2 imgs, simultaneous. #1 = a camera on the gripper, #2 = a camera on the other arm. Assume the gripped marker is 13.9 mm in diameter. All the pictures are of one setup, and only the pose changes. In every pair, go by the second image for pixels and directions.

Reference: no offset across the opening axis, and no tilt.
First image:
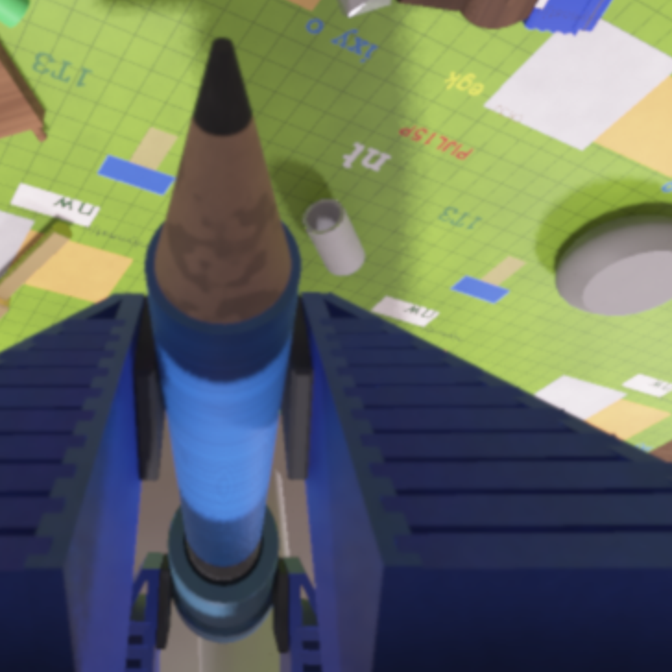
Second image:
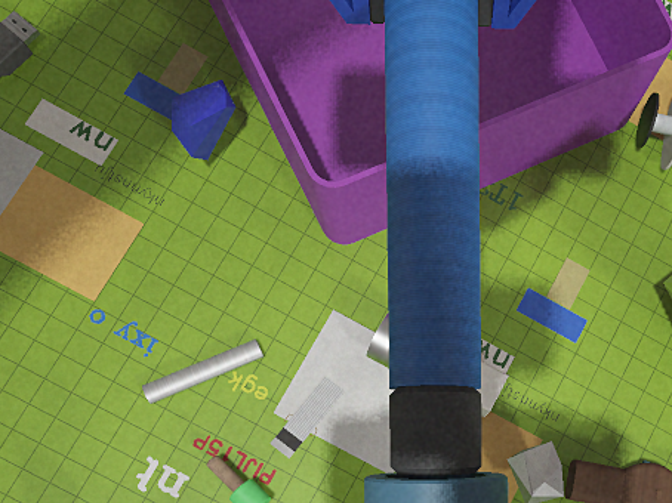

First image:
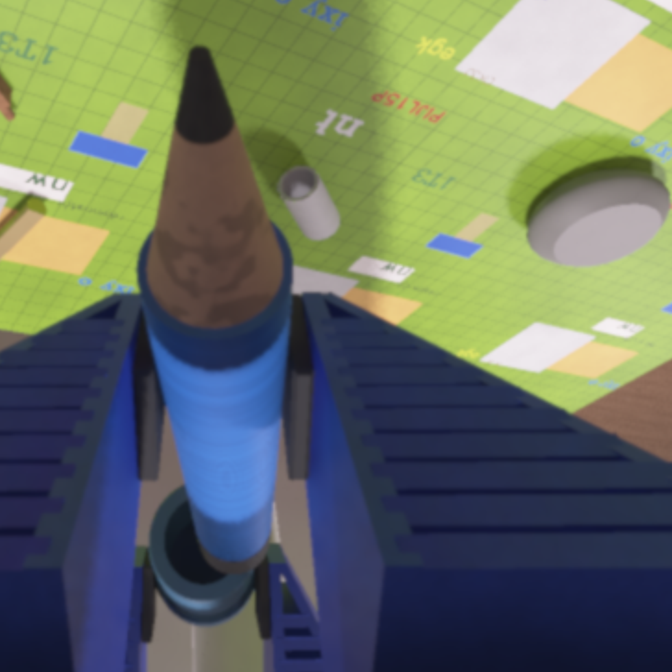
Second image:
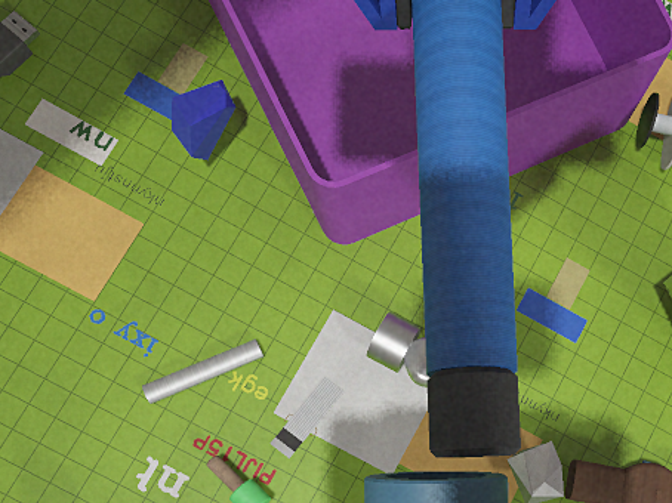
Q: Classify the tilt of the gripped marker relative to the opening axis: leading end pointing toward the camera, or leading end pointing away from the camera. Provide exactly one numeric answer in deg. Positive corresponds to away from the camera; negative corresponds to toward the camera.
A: -3.3

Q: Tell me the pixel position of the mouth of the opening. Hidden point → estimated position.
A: (436, 475)

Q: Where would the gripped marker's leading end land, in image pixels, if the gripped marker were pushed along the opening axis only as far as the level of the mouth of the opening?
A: (475, 474)

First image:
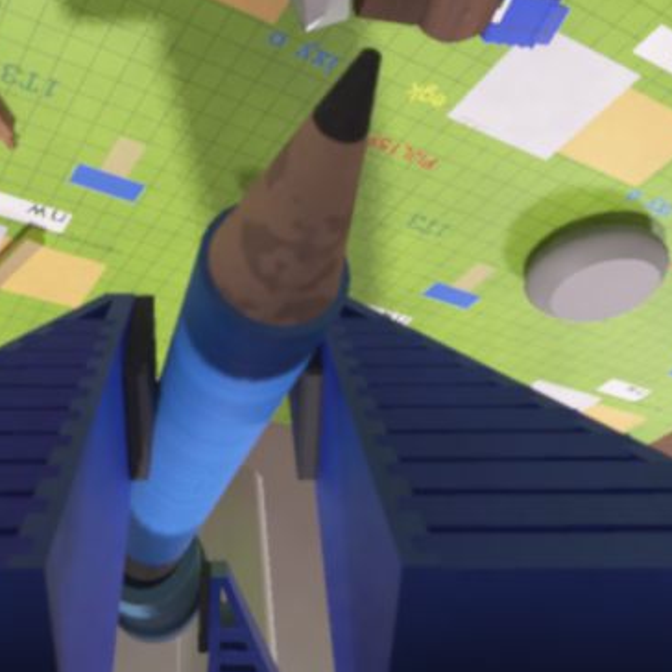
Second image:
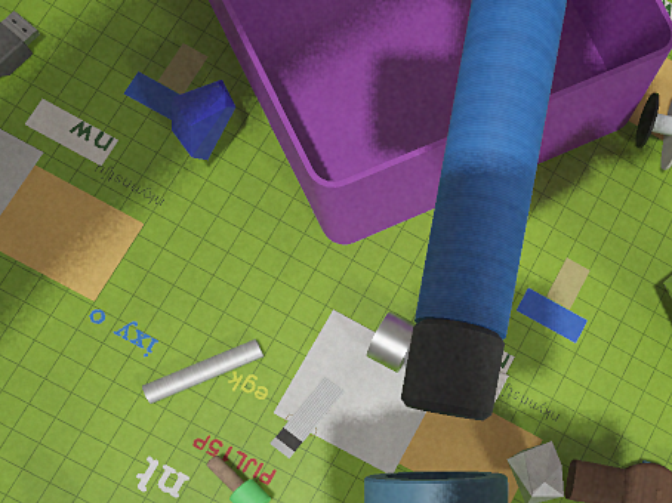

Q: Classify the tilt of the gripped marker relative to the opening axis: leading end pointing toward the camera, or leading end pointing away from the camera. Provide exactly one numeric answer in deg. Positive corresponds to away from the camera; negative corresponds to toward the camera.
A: -0.4

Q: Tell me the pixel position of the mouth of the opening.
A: (436, 475)

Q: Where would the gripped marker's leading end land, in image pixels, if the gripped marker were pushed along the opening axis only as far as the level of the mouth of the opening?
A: (445, 475)

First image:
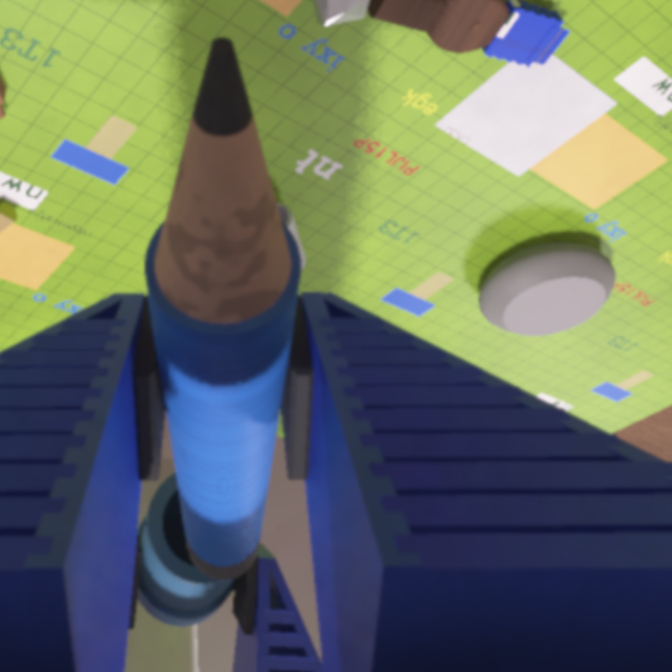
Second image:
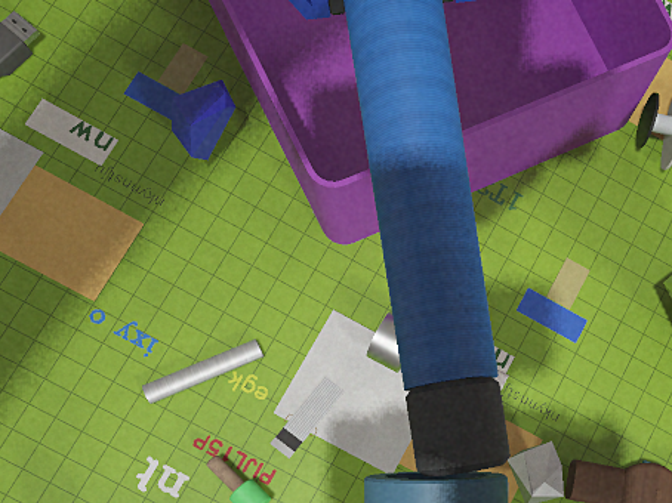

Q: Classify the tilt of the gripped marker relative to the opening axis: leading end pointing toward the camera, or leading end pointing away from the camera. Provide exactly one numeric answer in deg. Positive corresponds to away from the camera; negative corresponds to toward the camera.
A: 0.5

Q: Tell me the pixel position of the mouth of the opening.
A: (436, 475)

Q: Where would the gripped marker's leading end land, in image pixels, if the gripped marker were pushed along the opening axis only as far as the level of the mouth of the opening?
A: (464, 476)

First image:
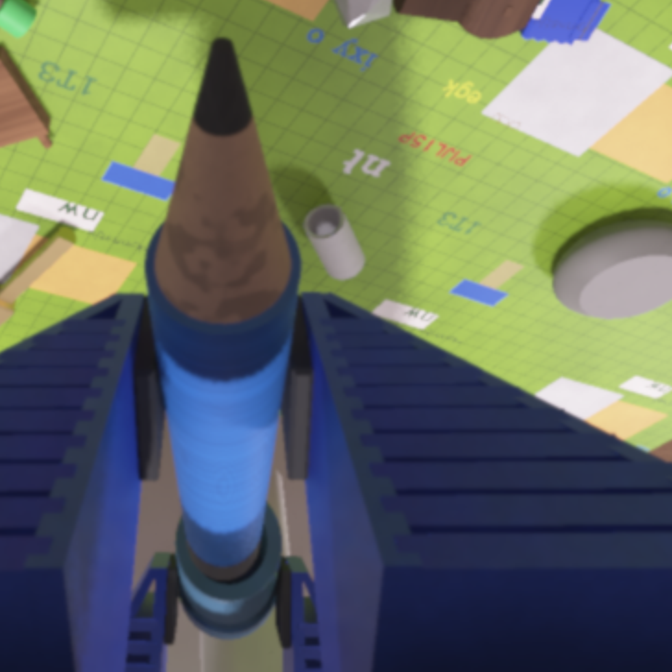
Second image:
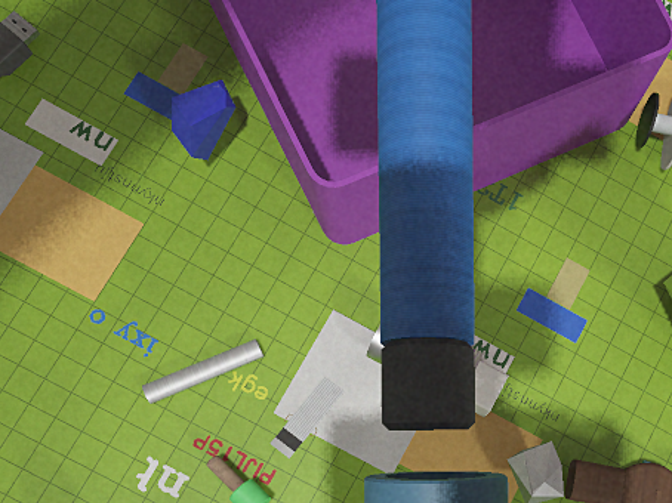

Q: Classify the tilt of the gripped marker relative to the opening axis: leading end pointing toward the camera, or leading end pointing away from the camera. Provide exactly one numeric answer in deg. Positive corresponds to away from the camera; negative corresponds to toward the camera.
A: 0.0

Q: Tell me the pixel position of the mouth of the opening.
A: (436, 475)

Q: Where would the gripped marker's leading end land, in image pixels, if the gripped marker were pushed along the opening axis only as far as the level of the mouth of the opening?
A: (429, 476)

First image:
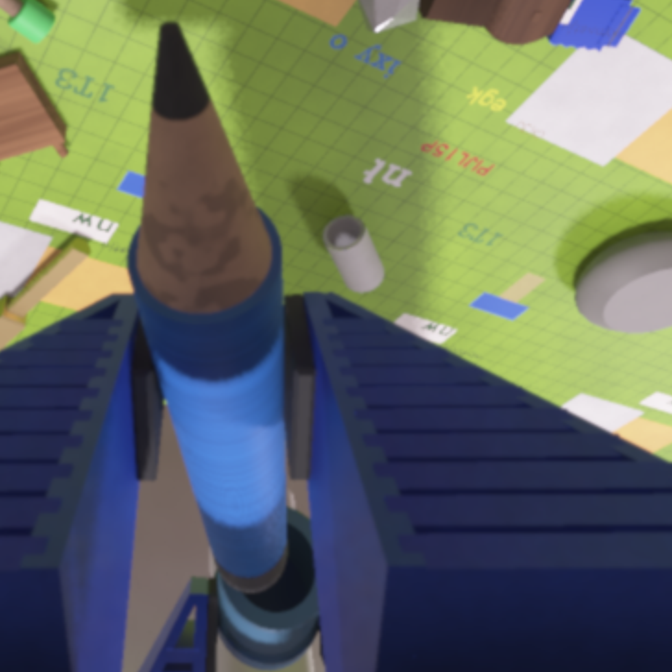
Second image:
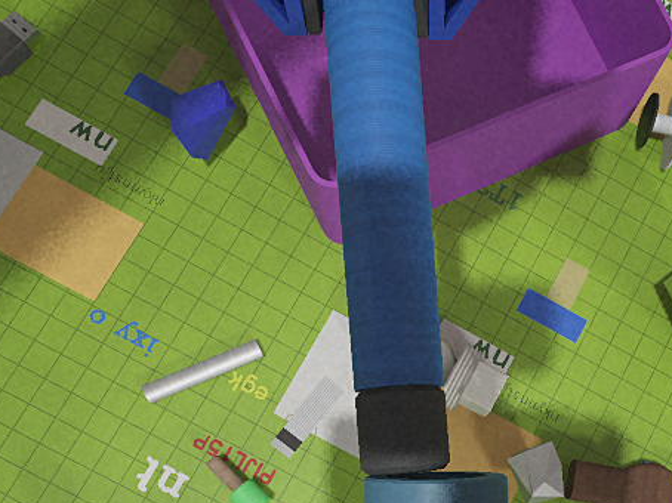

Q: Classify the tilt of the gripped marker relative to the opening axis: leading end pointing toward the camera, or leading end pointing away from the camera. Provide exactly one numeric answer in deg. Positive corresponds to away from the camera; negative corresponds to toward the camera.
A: -0.5

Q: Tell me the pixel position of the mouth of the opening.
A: (436, 475)

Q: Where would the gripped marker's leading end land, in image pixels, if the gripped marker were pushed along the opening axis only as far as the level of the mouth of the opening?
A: (406, 474)
